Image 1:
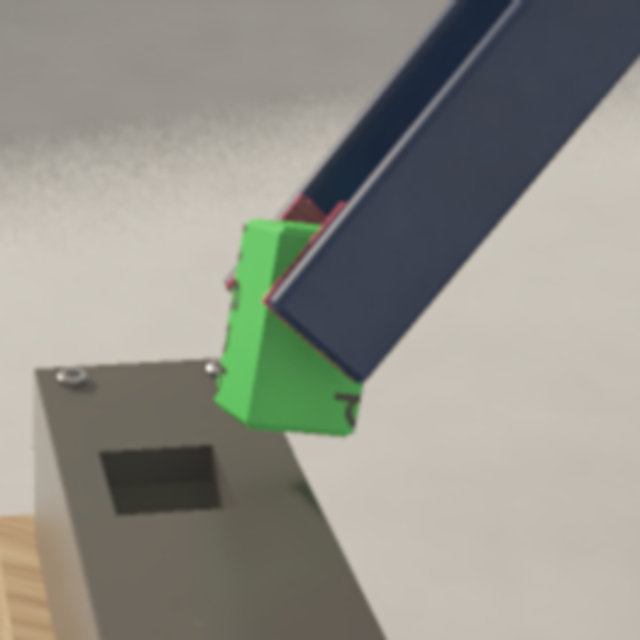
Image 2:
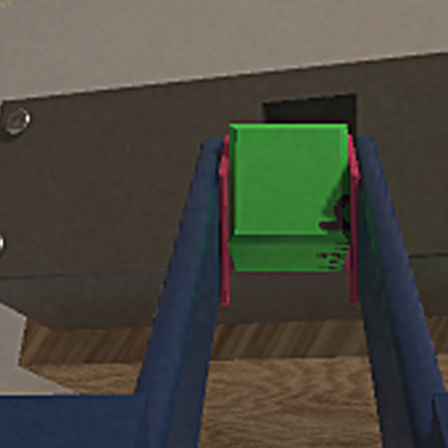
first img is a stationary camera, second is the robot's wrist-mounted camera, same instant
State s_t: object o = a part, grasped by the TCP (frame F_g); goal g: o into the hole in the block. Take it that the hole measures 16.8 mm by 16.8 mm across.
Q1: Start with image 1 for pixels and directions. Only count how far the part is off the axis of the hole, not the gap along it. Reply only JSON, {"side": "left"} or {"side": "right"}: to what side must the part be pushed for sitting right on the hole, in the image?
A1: {"side": "left"}
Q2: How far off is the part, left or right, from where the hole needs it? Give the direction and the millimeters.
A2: 15.1 mm right
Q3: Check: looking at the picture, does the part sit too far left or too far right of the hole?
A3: Too far right
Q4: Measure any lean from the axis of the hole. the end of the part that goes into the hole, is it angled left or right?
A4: left
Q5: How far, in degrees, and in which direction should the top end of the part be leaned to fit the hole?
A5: 4.4° to the left
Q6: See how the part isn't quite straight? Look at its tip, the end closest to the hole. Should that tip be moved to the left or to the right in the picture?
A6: Right
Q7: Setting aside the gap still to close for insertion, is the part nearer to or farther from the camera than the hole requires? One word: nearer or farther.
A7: farther
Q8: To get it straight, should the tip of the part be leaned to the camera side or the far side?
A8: Lean it 20.0° to the far side.
